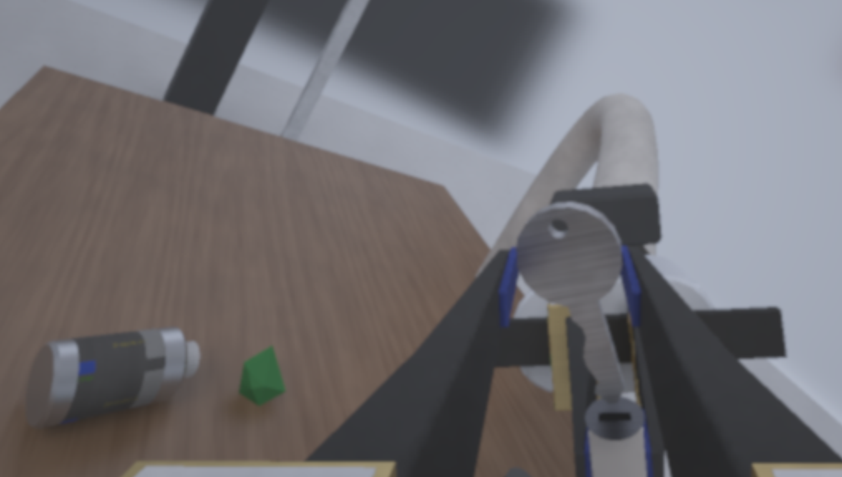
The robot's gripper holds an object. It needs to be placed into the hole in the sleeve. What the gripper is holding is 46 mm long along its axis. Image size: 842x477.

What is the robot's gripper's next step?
Tilt the object's rear end 11 deg right, pivoting on its tip. Roll it 5 deg counterclockwise, as seen from its rear end. Shift the object 3.1 mm closer to the camera. Then slide it straight in.
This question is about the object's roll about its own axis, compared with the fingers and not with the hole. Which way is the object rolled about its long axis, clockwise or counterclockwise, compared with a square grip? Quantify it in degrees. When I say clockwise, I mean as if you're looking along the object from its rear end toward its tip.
9 deg clockwise
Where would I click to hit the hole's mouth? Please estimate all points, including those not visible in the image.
[614, 416]
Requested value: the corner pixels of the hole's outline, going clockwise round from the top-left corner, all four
[598, 413], [630, 412], [631, 420], [598, 421]
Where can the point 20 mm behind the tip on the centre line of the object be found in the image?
[588, 319]
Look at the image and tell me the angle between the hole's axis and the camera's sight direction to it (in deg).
49
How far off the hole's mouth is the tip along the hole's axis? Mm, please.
1.6 mm
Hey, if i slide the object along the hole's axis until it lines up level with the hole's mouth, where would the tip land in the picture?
[614, 406]
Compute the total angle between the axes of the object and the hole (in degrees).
11
